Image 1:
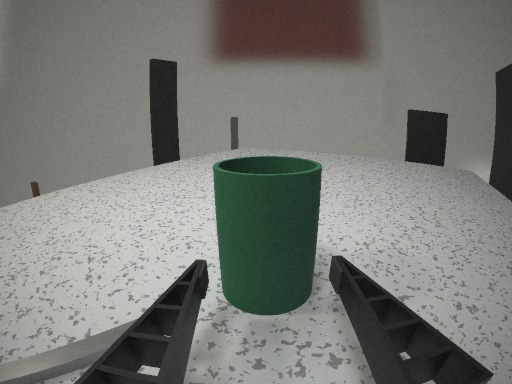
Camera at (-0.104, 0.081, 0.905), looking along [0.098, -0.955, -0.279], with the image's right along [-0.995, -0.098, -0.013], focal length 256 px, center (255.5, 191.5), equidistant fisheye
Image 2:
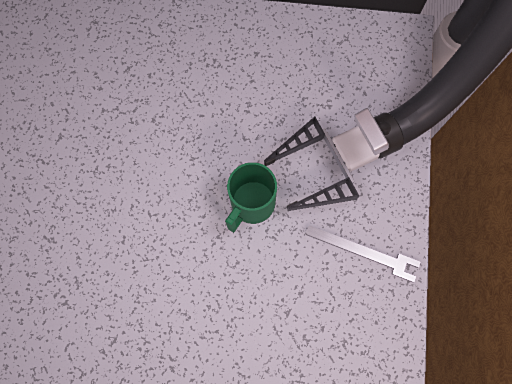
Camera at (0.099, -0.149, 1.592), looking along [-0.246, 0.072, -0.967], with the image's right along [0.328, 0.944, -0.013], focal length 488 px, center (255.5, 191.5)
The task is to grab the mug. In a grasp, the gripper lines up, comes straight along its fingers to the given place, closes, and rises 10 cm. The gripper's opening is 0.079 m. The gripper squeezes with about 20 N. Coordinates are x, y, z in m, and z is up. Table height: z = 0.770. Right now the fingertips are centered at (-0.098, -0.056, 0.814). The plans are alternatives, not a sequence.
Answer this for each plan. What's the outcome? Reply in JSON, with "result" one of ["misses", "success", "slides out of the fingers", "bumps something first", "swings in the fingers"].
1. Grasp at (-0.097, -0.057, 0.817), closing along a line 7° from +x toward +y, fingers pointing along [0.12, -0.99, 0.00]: {"result": "misses"}
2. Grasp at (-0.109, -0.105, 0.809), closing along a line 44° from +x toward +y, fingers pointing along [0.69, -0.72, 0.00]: {"result": "bumps something first"}
